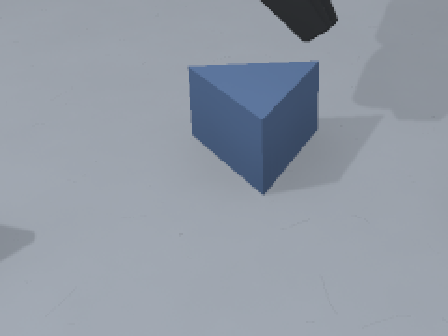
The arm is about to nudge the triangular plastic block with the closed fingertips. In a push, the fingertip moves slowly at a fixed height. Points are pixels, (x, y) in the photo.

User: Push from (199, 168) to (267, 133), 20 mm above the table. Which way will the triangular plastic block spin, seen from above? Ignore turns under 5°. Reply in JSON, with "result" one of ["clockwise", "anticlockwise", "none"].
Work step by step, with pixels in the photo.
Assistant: In the photo, it goes mostly right.
The center of mass is at (257, 117).
The push's line passes below the center of mass.
Pushing right, below the center of mass, turns it counterclockwise.
Answer: {"result": "anticlockwise"}
